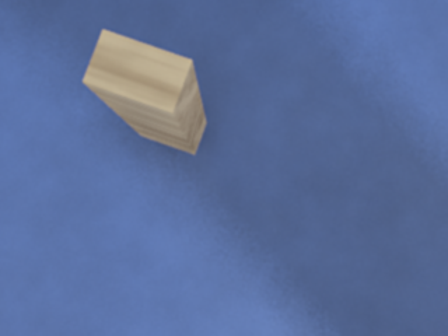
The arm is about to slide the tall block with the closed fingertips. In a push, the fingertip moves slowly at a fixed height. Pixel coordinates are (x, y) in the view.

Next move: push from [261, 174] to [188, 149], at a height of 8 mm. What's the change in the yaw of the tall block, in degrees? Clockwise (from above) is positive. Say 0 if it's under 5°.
7
